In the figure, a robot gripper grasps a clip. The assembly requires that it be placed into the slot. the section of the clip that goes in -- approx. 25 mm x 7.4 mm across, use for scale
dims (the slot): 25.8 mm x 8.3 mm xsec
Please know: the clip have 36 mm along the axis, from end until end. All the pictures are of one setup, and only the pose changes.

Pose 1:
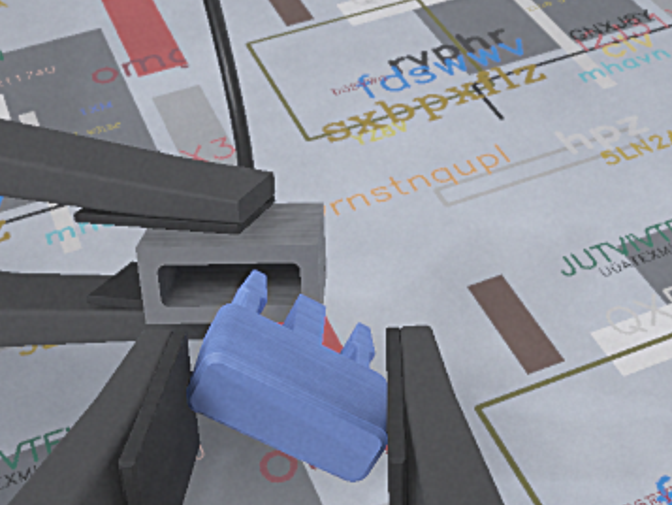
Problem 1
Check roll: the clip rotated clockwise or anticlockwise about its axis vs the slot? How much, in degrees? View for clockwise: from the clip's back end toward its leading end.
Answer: clockwise, 30 degrees
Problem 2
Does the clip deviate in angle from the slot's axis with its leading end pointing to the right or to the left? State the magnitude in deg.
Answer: 0 degrees
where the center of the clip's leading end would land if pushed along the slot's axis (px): [307, 289]

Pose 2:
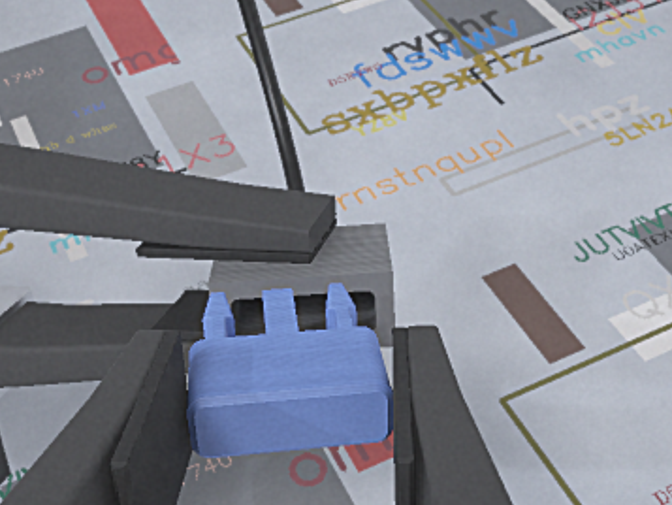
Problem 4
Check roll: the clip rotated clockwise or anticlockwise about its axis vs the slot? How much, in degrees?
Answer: clockwise, 2 degrees
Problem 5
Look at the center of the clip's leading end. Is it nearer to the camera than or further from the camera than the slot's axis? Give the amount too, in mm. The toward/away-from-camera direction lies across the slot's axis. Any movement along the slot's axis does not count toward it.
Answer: nearer, 4 mm
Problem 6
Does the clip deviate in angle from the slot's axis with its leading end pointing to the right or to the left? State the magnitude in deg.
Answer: left, 6 degrees
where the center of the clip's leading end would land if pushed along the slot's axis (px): [279, 291]

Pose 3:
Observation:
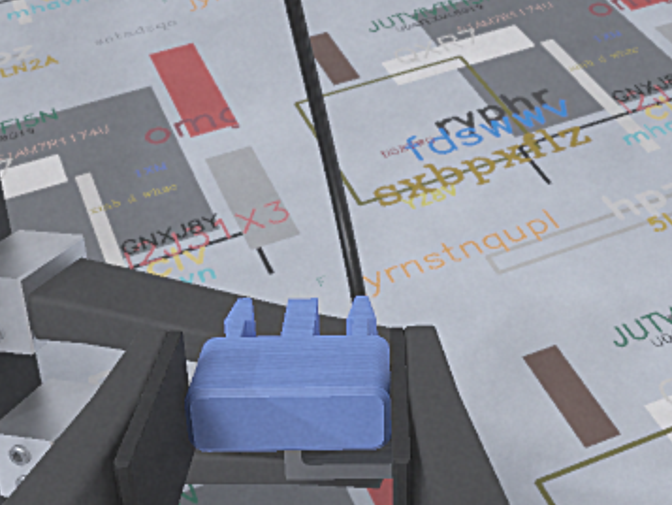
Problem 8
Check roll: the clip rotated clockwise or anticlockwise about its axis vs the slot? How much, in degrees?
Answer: 0 degrees
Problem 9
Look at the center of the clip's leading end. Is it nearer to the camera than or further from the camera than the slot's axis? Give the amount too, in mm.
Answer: nearer, 30 mm
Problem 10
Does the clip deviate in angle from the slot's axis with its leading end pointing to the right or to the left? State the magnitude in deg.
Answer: 0 degrees
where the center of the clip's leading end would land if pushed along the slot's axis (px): [307, 298]

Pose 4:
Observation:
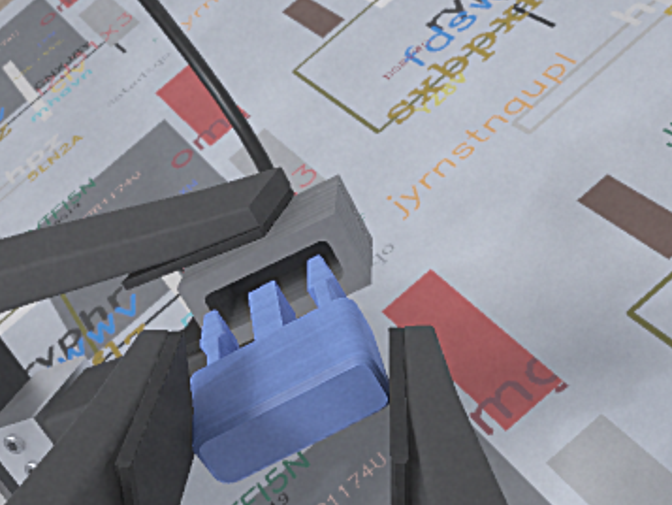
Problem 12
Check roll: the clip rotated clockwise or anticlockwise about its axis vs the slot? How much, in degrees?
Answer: 0 degrees
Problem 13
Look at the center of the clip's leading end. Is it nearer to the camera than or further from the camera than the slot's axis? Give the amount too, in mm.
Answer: nearer, 3 mm
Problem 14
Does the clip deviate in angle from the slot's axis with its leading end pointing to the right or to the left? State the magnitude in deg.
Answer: left, 11 degrees
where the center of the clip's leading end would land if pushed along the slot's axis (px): [278, 273]

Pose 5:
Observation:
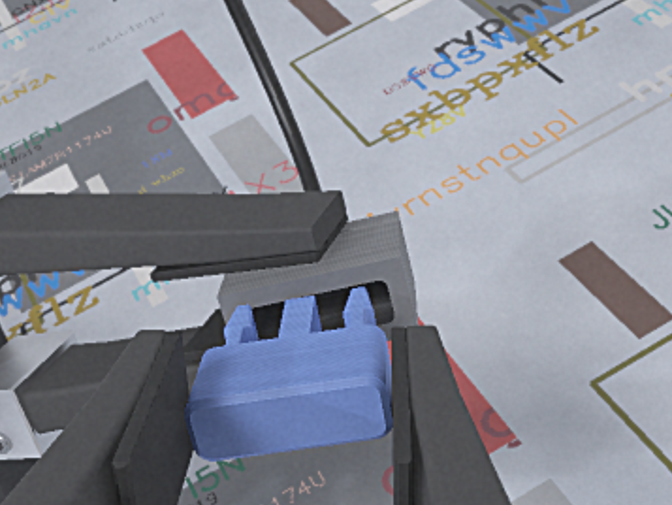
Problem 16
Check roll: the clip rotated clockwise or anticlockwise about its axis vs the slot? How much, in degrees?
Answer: clockwise, 4 degrees
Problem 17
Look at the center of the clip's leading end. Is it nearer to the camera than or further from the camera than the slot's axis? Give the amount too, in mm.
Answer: nearer, 1 mm
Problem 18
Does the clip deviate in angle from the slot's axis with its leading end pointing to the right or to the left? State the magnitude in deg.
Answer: 0 degrees
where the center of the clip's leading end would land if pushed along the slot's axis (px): [305, 310]

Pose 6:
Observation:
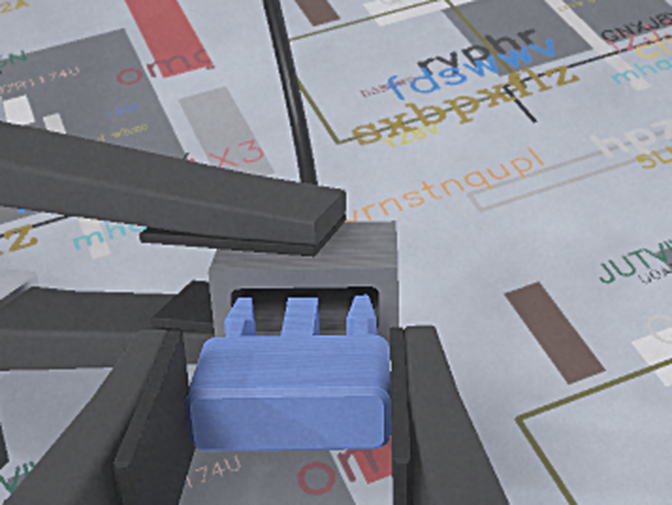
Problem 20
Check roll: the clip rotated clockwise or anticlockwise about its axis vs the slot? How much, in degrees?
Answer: 0 degrees
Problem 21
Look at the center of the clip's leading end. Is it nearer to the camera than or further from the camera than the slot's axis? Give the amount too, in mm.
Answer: 0 mm
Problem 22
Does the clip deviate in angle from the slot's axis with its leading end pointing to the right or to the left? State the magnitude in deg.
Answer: 0 degrees
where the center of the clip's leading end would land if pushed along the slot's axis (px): [305, 309]

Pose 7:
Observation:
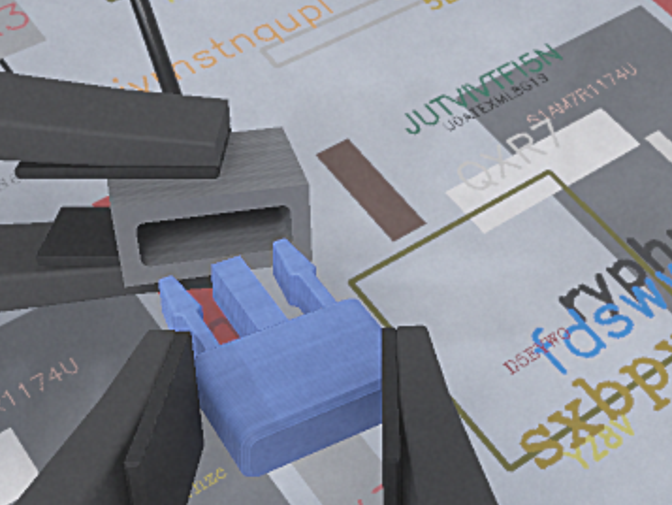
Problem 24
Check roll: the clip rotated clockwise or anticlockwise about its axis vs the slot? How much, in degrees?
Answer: 0 degrees
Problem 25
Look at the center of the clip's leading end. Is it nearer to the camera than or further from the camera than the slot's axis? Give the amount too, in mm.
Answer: further, 2 mm
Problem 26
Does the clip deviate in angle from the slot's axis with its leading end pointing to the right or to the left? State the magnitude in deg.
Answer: left, 15 degrees
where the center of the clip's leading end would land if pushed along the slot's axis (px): [217, 247]

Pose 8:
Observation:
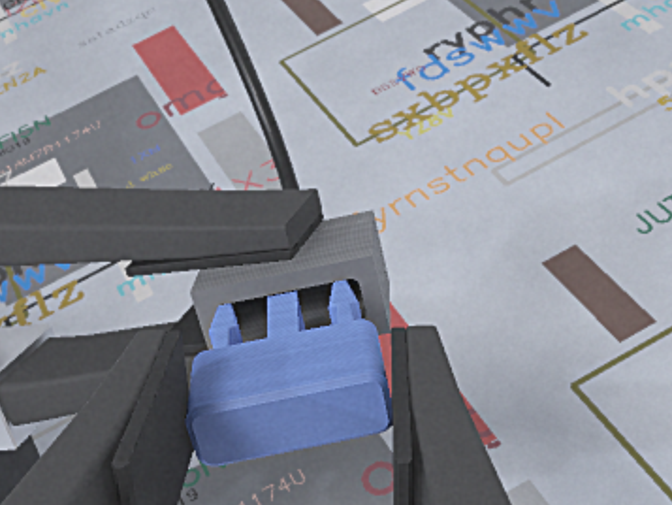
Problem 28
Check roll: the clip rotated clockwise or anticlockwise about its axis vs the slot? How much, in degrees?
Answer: clockwise, 2 degrees
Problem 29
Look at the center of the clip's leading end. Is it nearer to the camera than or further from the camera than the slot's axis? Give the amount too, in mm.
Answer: nearer, 2 mm
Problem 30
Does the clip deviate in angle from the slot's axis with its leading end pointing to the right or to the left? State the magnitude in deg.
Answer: left, 6 degrees
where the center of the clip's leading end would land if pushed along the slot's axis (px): [288, 303]
